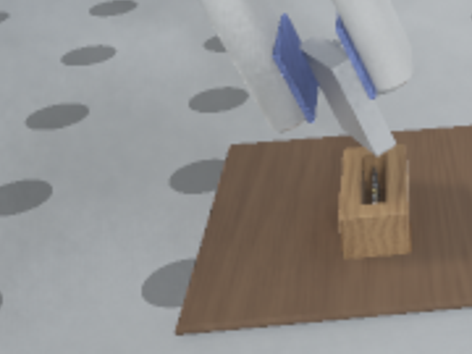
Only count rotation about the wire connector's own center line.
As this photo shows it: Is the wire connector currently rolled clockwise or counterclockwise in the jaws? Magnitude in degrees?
25.1° counterclockwise
